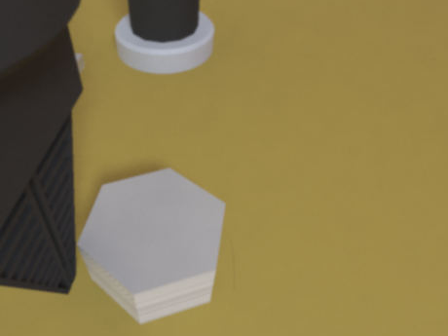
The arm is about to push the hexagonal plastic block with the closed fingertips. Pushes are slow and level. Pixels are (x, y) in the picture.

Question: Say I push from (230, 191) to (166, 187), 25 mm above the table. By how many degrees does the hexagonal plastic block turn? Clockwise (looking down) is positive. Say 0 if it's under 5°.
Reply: -24
